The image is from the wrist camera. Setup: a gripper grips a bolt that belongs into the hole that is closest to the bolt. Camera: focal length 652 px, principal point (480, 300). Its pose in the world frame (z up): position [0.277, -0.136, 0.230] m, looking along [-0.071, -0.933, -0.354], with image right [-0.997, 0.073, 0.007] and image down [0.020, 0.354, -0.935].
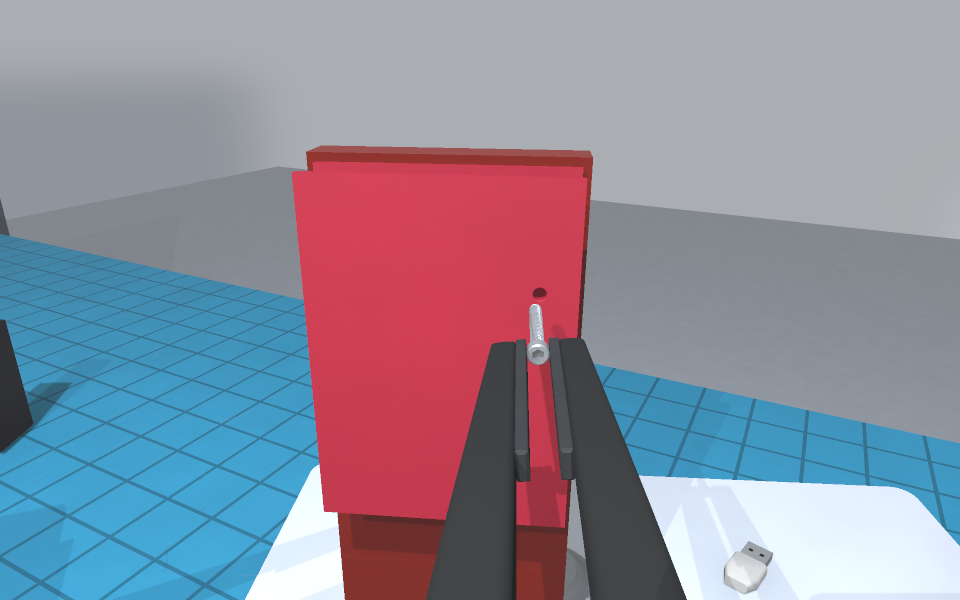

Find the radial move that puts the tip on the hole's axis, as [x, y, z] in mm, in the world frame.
[-1.0, 0.2, -0.5]
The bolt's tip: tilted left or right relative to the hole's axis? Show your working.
Tip at (535, 309)
20 mm back along its center line: (537, 345)
If it were straight, that would be at (534, 344)
The difference has a component of 3.4 px right
At about 4.82 px/mm, that's 3.4 / 4.82 = 0.7 mm
Its tail end leans asin(0.7 / 20) = 2° that way, so its tip points left
So: Left
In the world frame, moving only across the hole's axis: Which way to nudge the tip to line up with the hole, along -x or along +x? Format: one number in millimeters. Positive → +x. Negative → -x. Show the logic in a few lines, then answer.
Move right ≈ 1.0 mm, along [-0.99, 0.16, 0.02]
Move to the far side ≈ 0.5 mm, along [-0.01, 0.00, -1.00]
x: 1.0 × -0.99 + 0.5 × -0.01 = -1.0 mm
So: -1.0
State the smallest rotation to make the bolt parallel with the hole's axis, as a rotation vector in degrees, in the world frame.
[0, 0, -2]
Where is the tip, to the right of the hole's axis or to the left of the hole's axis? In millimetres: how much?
Left, 1.0 mm
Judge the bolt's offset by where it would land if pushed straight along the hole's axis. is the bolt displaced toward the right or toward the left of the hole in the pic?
toward the left
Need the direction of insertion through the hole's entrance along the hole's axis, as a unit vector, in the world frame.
[-0.16, -0.99, 0.00]
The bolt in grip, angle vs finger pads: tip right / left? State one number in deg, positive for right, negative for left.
0
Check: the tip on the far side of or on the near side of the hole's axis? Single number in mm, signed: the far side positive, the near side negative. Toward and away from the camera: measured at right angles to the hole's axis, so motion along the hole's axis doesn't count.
-0.5
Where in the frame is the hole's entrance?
(539, 294)
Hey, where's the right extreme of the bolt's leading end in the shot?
(541, 309)
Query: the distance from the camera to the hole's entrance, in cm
16.6 cm
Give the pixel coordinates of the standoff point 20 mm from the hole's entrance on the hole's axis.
(539, 325)
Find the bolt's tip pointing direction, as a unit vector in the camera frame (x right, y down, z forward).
[0.06, -0.36, 0.93]
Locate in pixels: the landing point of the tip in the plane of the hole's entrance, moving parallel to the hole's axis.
(535, 292)
